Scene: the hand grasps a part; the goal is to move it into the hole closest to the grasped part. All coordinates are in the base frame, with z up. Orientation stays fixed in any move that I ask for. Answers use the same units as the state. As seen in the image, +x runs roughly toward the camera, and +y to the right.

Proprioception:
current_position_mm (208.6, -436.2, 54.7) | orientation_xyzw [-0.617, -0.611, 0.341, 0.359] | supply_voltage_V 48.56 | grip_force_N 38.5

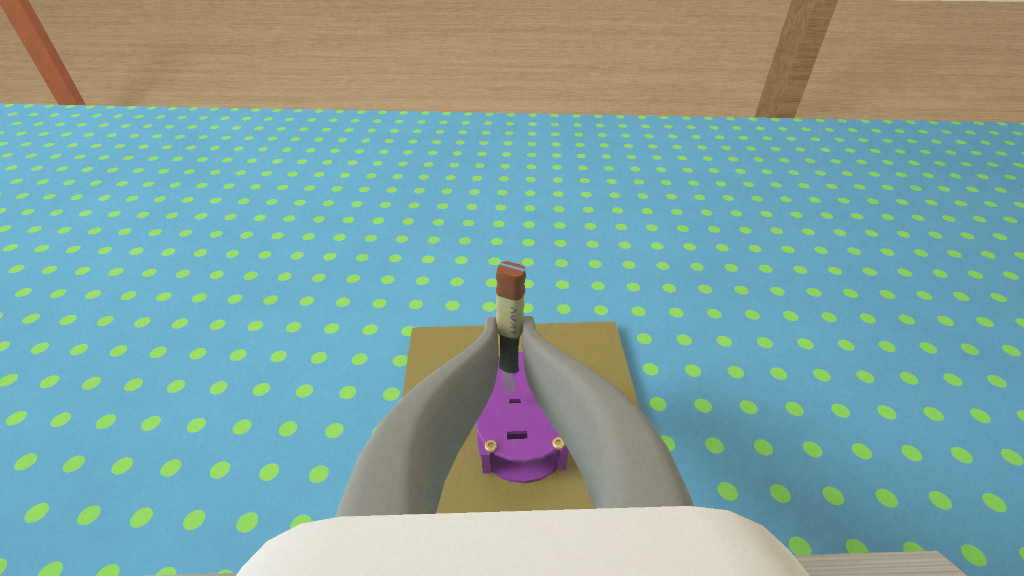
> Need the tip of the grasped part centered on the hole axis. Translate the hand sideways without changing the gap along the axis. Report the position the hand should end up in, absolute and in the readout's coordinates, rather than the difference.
(206.9, -433.5, 54.7)
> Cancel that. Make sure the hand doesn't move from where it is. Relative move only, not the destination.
(0.0, 0.0, 0.0)
